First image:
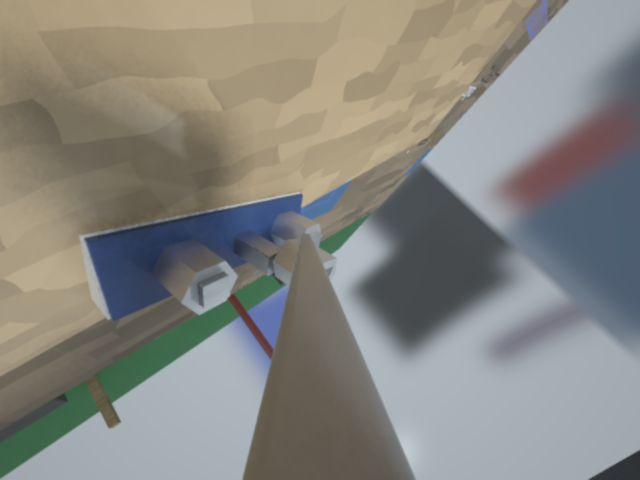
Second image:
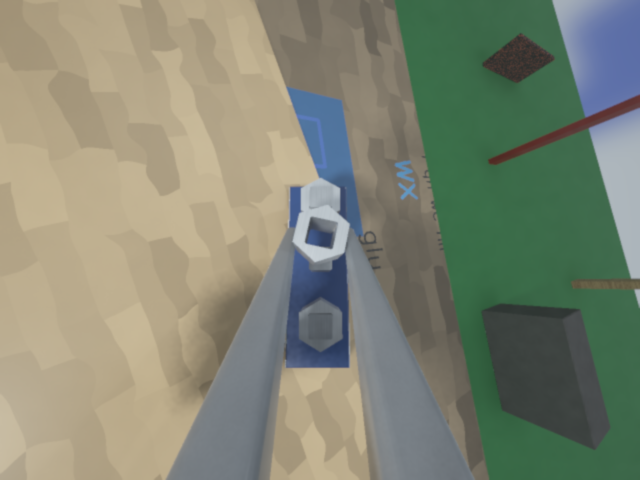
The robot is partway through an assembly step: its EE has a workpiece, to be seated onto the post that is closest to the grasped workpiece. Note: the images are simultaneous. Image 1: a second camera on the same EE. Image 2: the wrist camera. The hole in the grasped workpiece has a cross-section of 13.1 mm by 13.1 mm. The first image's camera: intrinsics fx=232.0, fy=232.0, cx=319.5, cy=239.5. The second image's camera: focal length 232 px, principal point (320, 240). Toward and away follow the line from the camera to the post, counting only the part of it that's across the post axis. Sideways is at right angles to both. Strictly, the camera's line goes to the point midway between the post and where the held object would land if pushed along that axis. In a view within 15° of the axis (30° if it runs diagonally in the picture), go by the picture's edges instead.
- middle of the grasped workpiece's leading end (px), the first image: (288, 256)
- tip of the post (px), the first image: (276, 262)
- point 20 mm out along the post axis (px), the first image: (303, 279)
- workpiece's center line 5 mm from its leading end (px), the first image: (294, 260)
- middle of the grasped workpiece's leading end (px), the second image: (319, 242)
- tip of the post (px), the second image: (320, 258)
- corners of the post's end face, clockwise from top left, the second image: (309, 247), (331, 247), (332, 269), (309, 269)
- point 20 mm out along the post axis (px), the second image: (320, 254)
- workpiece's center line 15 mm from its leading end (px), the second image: (320, 237)
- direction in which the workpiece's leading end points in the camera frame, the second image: [-0.05, 0.18, 0.98]
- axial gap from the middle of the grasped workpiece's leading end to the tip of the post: 0.7 mm
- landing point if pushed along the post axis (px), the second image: (319, 242)
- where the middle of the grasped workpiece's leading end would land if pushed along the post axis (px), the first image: (287, 256)
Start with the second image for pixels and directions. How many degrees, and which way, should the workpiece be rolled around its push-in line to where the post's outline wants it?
12° counterclockwise.
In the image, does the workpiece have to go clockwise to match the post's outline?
No.
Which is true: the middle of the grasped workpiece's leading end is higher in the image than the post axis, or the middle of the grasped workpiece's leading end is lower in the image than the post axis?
higher
